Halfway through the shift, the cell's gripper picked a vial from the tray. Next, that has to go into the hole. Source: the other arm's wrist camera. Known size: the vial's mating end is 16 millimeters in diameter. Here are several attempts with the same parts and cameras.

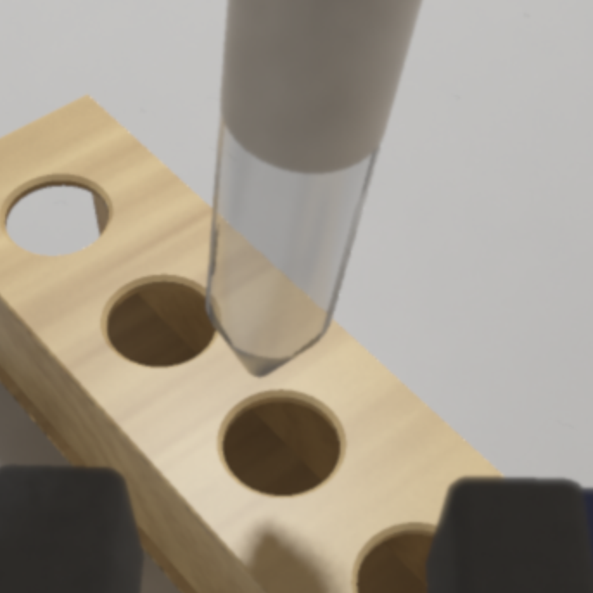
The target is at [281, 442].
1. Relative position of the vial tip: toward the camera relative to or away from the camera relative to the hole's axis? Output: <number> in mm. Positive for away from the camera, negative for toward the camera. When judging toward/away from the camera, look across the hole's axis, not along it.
-3.5

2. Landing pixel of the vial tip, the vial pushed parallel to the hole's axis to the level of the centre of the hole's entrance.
[258, 459]

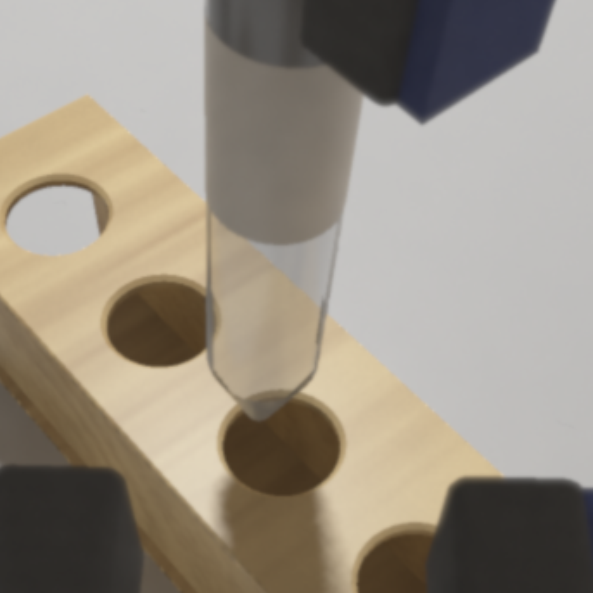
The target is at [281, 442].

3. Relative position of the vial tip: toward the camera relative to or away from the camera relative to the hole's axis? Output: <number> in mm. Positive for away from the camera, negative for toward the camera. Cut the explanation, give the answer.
1.1

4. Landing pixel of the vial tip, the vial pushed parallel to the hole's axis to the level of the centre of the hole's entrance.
[258, 435]

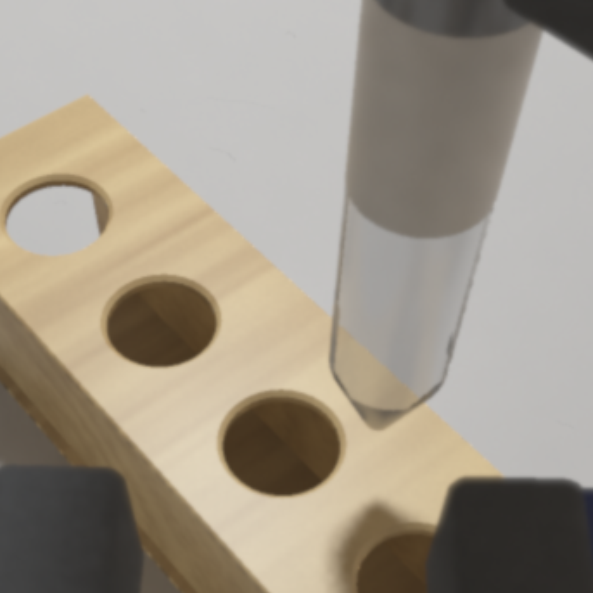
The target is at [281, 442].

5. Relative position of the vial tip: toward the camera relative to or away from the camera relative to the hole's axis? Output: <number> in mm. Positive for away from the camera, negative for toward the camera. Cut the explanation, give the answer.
-3.3

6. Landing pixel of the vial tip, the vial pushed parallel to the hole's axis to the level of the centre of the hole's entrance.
[367, 469]

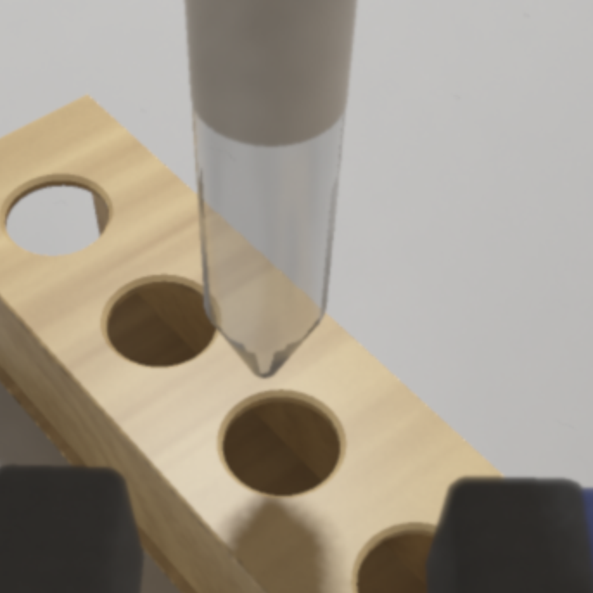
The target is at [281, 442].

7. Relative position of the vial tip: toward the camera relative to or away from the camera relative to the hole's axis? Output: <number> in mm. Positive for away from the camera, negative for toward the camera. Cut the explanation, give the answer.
-0.6

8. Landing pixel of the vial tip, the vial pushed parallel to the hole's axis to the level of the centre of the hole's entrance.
[263, 444]

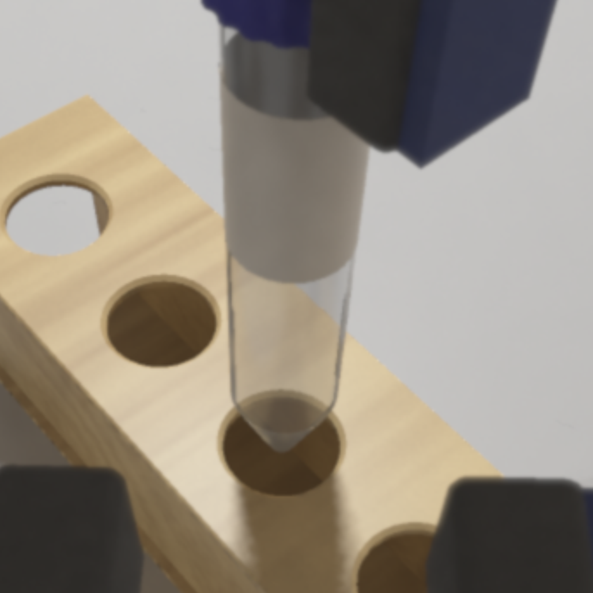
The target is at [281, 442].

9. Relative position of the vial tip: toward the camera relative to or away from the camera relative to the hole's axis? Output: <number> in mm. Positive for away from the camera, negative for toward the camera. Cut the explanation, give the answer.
0.0

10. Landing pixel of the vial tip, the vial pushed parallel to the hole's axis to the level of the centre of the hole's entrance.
[281, 442]

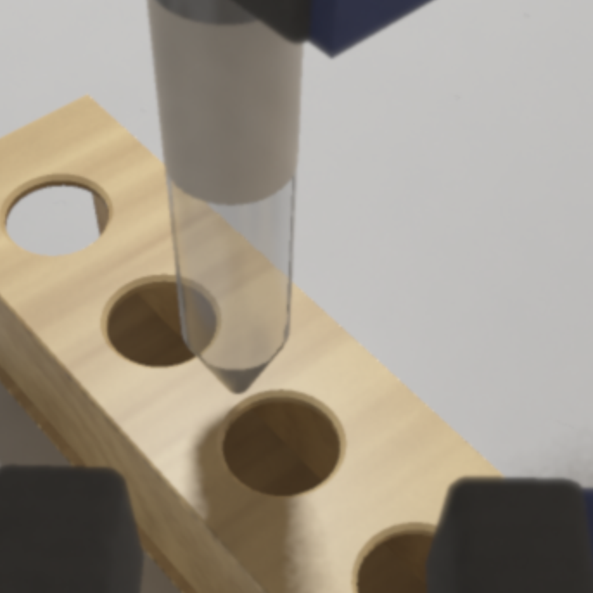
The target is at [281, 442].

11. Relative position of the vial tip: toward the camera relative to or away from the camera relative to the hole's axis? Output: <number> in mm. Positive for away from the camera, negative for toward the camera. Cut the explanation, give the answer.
7.7

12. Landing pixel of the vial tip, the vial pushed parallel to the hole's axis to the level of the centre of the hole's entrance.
[238, 401]

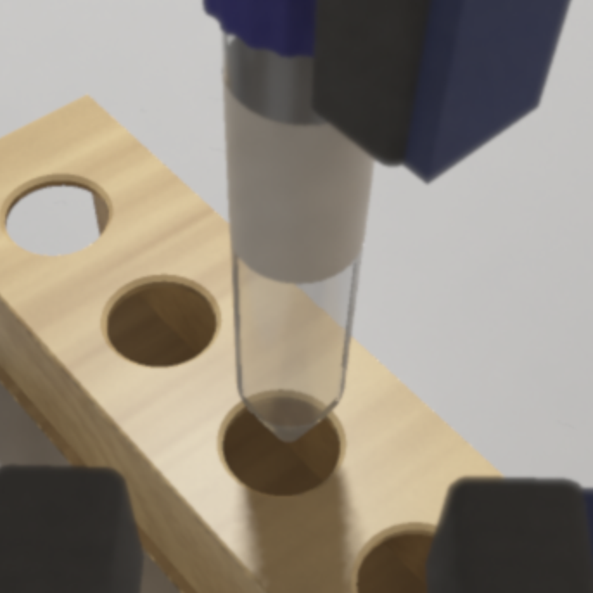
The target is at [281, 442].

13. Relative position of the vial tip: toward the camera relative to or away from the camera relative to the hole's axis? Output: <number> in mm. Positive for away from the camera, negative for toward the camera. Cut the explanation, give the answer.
1.2

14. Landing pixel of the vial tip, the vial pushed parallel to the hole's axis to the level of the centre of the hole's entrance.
[288, 436]
